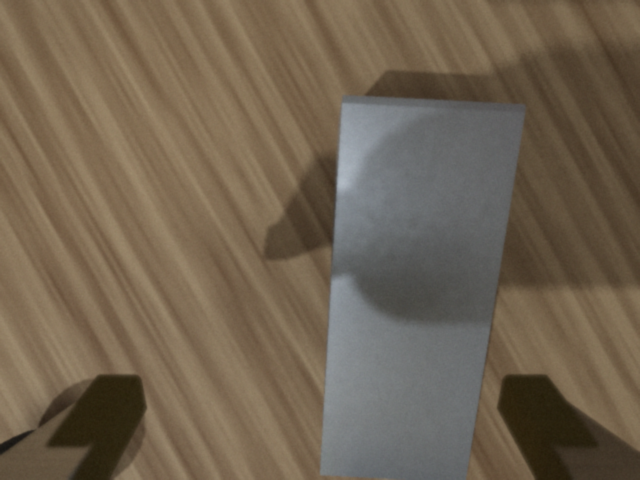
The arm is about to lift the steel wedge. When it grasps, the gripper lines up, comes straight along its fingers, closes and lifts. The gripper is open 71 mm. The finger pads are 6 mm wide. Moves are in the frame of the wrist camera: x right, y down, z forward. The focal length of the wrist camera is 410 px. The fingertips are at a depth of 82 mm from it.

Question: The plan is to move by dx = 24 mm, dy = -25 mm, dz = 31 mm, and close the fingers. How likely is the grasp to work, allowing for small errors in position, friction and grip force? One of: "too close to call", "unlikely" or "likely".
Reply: too close to call

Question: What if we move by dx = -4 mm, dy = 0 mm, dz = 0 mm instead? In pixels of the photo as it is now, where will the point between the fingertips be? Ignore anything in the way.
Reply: (301, 392)

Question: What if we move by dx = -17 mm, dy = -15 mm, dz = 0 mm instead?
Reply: (236, 316)

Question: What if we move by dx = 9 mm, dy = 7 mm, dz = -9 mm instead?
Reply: (370, 446)

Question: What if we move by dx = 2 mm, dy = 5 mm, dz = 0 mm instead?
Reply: (330, 416)
